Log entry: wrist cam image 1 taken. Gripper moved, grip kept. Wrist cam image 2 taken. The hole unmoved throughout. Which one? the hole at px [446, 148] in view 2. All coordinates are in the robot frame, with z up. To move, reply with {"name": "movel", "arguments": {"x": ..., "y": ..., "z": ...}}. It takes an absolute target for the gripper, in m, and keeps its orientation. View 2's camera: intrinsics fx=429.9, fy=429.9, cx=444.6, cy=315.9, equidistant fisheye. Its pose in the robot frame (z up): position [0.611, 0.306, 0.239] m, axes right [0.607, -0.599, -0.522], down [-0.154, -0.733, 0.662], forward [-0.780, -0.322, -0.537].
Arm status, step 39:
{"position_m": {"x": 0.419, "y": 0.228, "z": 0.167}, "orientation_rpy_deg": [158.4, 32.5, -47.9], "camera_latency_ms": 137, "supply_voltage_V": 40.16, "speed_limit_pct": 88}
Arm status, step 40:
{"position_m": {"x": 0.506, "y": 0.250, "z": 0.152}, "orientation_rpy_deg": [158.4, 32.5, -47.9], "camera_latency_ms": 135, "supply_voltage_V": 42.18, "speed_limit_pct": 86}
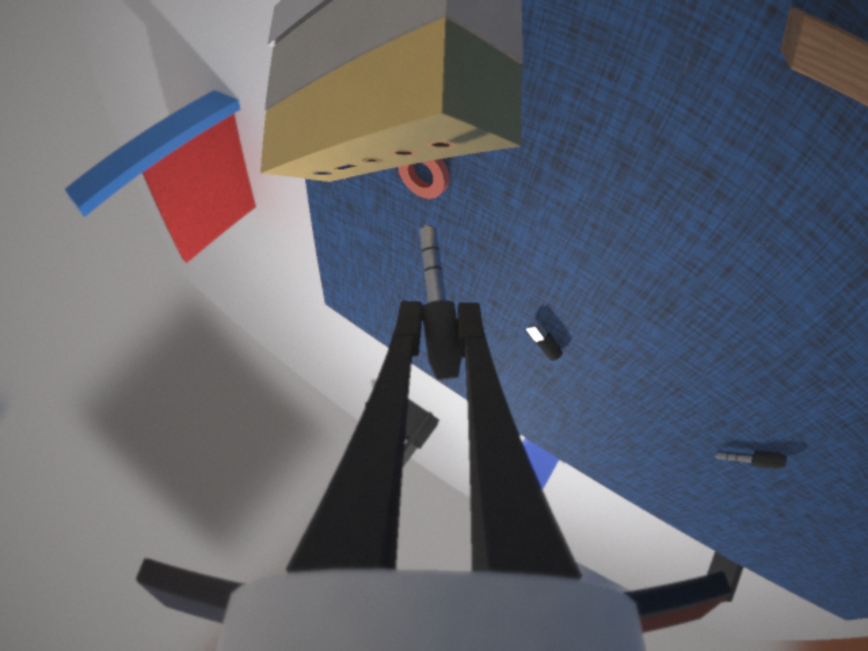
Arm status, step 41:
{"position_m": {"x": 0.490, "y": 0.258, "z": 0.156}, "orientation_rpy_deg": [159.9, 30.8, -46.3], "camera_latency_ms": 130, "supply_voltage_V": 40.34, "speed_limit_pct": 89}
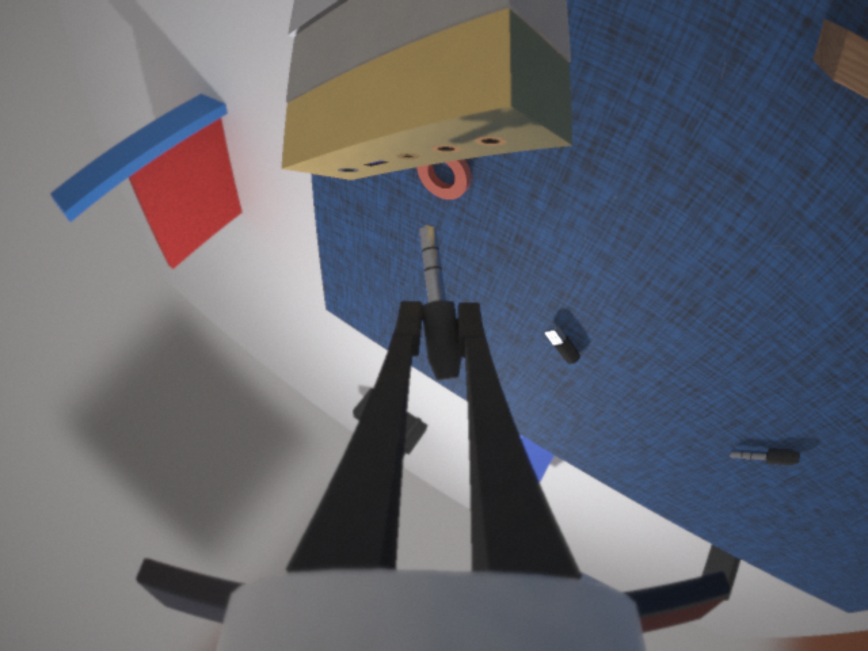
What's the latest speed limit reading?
89%
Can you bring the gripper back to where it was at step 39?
{"name": "movel", "arguments": {"x": 0.419, "y": 0.228, "z": 0.167}}
